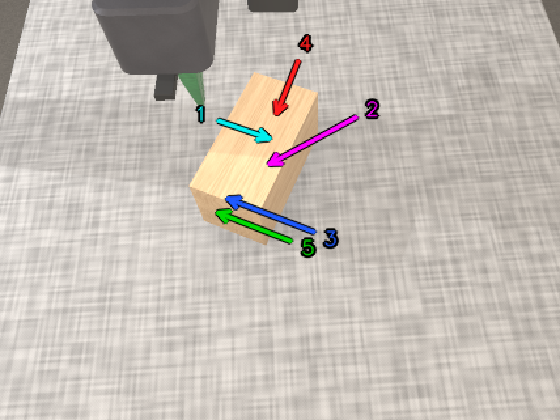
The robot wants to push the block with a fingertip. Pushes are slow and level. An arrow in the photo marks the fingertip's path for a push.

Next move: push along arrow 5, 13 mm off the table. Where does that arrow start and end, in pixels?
From (290, 241) to (218, 212)

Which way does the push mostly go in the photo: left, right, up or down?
left

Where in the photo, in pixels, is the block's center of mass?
(260, 157)

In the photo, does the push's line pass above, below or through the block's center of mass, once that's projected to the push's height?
Below it

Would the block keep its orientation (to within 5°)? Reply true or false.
false
